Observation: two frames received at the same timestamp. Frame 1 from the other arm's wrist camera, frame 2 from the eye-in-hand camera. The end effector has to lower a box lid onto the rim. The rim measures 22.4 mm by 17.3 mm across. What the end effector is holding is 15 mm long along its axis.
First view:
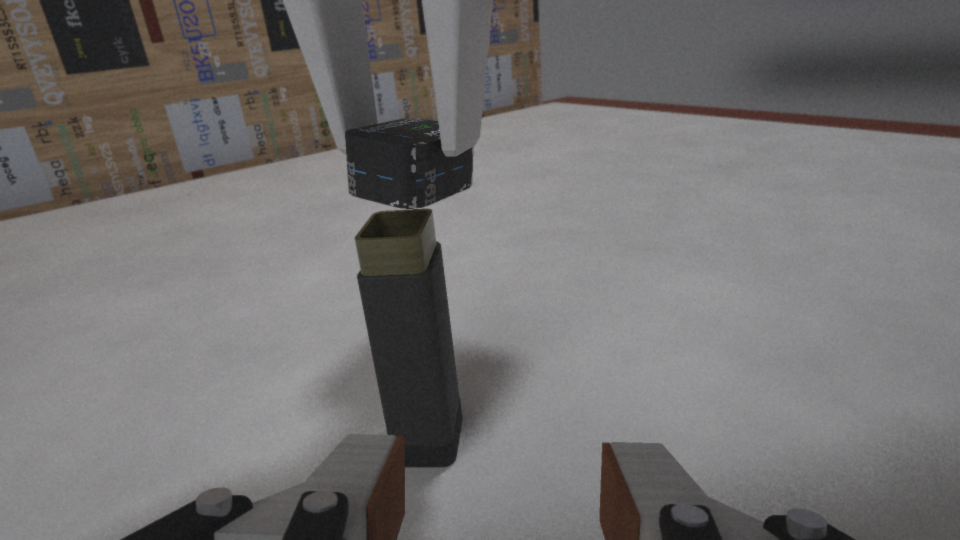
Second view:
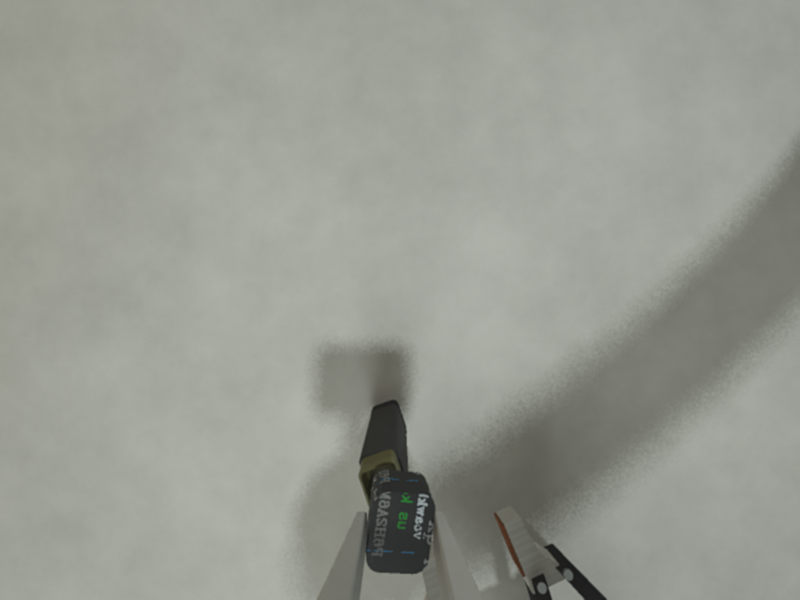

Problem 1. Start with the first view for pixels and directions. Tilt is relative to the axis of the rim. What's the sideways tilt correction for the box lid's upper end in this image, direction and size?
Left, 7°
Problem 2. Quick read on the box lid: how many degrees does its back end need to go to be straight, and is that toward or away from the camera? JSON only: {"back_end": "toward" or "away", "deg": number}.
{"back_end": "away", "deg": 2}
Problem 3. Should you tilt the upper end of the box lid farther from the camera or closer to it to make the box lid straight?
farther
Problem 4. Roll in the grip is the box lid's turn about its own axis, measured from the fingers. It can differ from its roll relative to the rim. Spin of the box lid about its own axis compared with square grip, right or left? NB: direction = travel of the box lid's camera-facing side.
Left
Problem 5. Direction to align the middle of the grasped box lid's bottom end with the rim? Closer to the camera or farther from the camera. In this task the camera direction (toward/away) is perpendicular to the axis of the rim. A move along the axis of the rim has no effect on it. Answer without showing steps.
Farther
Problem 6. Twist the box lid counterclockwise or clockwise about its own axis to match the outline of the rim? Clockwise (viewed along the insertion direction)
Counterclockwise
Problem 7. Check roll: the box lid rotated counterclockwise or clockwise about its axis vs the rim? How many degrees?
27 degrees clockwise
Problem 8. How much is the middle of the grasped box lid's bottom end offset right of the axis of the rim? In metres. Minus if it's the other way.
+0.0056
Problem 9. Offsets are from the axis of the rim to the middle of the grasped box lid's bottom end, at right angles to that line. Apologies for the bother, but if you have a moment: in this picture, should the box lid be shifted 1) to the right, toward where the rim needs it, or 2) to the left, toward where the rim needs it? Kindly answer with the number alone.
2
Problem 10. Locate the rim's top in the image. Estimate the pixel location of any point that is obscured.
(395, 223)
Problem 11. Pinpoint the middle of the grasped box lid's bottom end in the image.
(412, 188)
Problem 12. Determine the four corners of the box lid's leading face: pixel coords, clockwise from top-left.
(339, 193), (411, 169), (480, 184), (413, 212)
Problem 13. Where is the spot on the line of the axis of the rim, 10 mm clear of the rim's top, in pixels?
(389, 187)
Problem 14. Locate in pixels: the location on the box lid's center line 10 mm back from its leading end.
(411, 149)
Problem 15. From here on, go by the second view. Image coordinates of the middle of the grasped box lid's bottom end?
(397, 504)
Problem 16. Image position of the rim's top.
(382, 489)
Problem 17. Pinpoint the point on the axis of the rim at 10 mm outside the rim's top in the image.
(381, 505)
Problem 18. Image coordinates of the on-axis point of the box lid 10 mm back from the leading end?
(399, 523)
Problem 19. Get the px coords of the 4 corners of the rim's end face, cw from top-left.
(356, 471), (392, 459), (408, 506), (372, 518)
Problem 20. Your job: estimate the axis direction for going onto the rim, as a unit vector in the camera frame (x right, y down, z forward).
[0.00, 0.00, 1.00]
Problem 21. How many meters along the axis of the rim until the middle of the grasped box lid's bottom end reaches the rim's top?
0.0098 m
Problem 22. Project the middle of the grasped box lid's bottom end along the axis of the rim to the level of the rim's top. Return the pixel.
(397, 488)
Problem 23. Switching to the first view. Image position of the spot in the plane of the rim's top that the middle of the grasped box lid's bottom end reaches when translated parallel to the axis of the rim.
(417, 224)
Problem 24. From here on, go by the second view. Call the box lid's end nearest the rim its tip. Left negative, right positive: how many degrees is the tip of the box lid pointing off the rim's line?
-6°
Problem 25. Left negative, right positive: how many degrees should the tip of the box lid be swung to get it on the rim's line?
6°
